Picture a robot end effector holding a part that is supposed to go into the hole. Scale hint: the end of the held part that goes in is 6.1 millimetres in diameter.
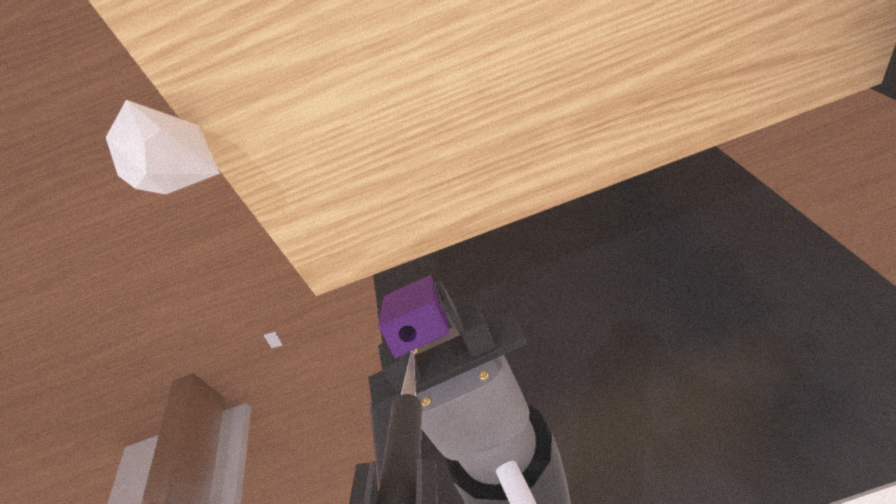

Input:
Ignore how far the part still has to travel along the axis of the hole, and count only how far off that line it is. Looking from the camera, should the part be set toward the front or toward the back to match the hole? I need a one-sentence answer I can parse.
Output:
It should be set toward the front.
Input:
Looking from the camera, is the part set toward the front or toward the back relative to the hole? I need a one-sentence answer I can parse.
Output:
It is set toward the back.
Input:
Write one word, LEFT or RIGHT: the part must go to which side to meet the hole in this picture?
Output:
LEFT
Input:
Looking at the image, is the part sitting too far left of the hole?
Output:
No
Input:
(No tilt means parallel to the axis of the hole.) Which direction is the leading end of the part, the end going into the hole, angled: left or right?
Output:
right
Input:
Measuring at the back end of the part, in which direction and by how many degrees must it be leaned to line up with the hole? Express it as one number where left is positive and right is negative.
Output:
-2°
